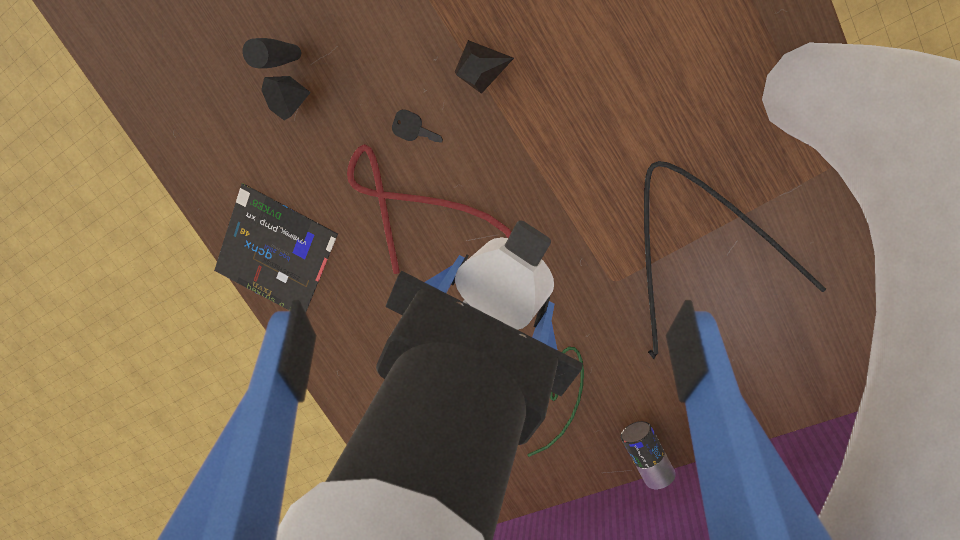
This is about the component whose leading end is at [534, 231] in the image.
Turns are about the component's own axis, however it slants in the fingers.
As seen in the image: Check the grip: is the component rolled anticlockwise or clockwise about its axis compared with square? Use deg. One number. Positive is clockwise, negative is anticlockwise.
12
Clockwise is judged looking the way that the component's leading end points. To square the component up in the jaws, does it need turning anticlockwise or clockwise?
clockwise
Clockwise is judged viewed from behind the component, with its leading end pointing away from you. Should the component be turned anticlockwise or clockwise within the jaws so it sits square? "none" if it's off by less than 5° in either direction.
clockwise
